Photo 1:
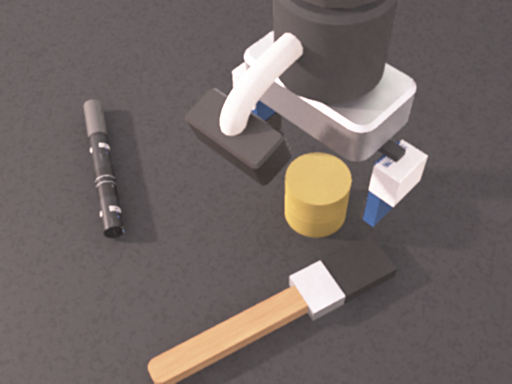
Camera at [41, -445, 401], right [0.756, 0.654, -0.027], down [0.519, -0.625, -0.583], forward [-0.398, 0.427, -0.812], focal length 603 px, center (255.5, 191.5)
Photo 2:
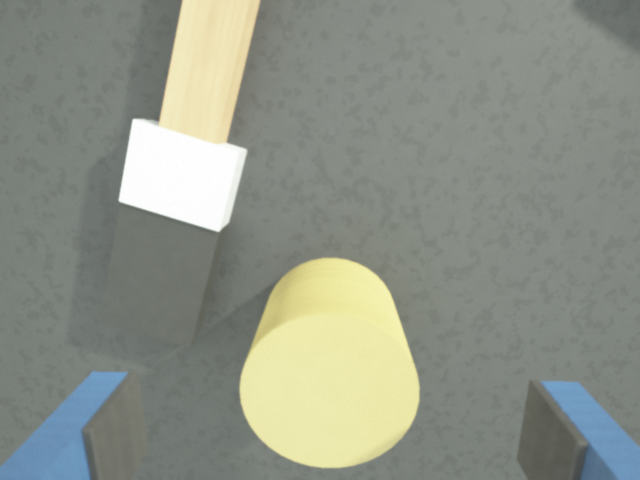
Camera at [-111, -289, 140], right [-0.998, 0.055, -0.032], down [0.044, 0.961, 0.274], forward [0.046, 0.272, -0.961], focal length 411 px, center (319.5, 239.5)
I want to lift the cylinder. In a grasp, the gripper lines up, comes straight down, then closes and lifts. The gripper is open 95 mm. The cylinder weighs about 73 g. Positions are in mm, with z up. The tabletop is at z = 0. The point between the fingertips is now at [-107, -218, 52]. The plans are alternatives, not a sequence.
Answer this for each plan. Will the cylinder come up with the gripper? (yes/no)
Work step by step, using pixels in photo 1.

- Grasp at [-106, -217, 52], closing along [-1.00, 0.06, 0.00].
Open fingertips: [272, 137] and [372, 207]
Their height above the table: 52 mm
Way in: clear.
Between the pads: nothing. They close 8 mm short of it.
Answer: no

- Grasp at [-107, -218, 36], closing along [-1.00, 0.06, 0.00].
Open fingertips: [271, 150] and [367, 220]
Their height above the table: 36 mm
Way in: clear.
The fingers overlap it by 8 mm from their tips.
Width at the pads: 47 mm
Once gripped, the pads press on it head-on.
Weight: about 73 g
Center of mass: [316, 195], 0 mm horizontally from the middle of where it's gripped
The pads can hold that.
Answer: yes

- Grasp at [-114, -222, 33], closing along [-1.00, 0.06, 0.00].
Open fingertips: [261, 152] and [355, 221]
Their height above the table: 33 mm
Way in: clear.
The fingers overlap it by 11 mm from their tips.
Width at the pads: 47 mm
Once gripped, the pads press on it head-on.
Weight: about 73 g
Center of mass: [316, 195], 4 mm horizontally from the middle of where it's gripped
The pads can hold that.
Answer: yes
